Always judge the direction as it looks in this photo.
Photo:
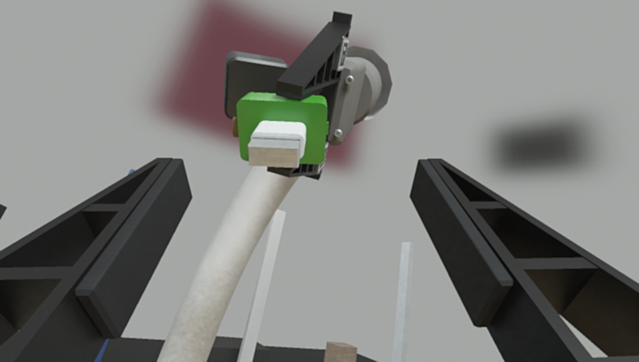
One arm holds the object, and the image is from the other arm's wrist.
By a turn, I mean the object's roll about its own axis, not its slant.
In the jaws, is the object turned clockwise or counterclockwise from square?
counterclockwise
